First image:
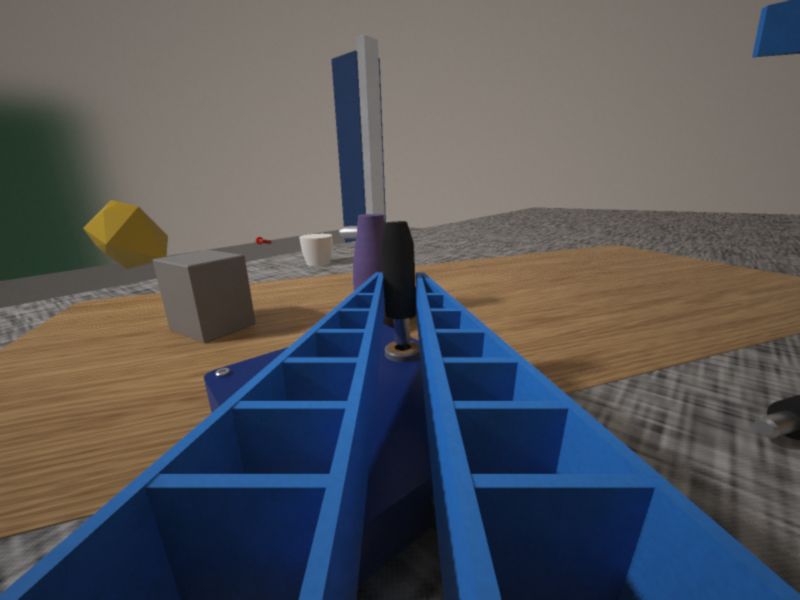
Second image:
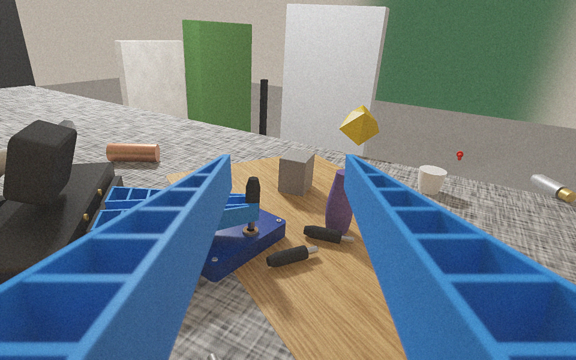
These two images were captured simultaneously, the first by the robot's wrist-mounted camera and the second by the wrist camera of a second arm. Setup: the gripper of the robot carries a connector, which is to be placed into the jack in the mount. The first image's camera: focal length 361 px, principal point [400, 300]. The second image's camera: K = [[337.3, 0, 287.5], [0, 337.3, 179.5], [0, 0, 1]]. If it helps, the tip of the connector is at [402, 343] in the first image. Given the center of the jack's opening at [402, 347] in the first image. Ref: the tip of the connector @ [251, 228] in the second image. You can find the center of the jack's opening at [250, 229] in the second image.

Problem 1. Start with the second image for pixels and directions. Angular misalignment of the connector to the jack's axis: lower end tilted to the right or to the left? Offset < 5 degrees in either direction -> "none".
none
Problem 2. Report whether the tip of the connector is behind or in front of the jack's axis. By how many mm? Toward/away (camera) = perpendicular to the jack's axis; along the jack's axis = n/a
Behind, 0.1 mm
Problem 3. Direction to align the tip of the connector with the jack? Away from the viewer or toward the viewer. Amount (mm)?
Toward, 0.1 mm
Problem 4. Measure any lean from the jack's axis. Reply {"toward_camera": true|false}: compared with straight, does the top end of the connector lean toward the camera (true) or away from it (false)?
{"toward_camera": false}
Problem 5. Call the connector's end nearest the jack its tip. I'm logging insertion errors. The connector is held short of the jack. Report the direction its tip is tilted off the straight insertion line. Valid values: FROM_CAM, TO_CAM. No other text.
TO_CAM
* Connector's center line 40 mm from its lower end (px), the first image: [396, 228]
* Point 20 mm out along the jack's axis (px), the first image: [401, 293]
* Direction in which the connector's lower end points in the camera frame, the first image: [0.05, 0.96, 0.29]
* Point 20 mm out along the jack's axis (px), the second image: [250, 207]
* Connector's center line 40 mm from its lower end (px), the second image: [253, 180]
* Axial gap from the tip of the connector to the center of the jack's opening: 1.3 mm
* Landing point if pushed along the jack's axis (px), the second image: [251, 229]
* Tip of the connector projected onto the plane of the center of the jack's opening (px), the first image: [402, 346]
